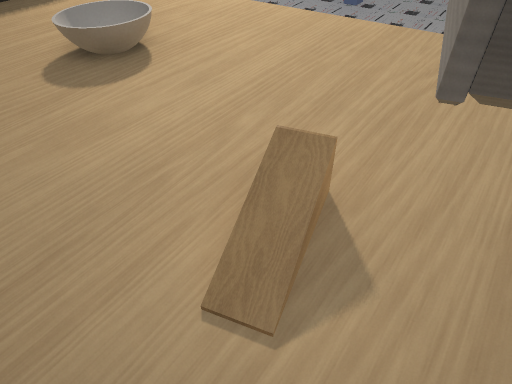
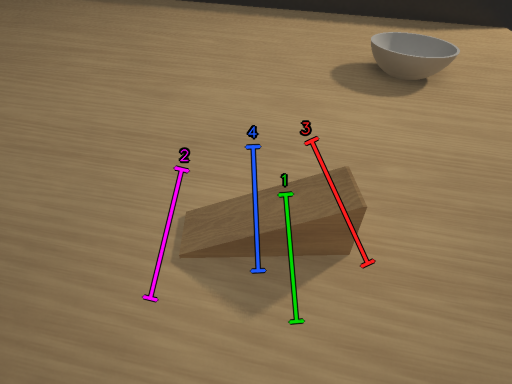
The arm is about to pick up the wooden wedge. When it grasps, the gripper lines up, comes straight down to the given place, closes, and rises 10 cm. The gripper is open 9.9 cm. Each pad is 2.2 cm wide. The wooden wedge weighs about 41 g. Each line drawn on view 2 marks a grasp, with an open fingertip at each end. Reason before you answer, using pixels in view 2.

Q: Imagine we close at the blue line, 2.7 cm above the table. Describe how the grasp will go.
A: Open fingertips: (253, 146) and (258, 270)
Way in: clear.
Between the pads: nothing. They close 0.4 cm short of it.
Answer: The fingers miss it, and close on air.
